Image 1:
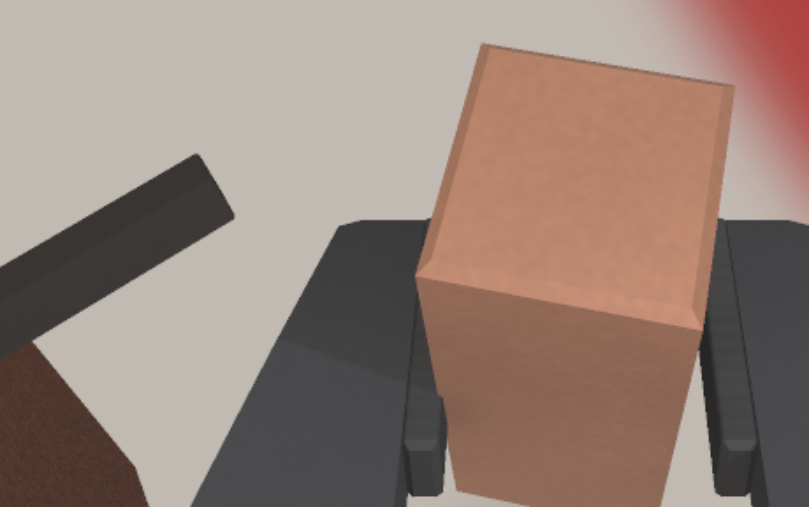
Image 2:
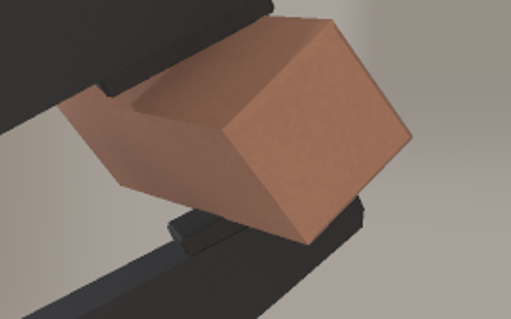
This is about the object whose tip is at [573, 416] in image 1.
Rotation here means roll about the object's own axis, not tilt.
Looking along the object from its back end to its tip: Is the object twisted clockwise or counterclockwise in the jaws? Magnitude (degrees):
clockwise, 11.4°
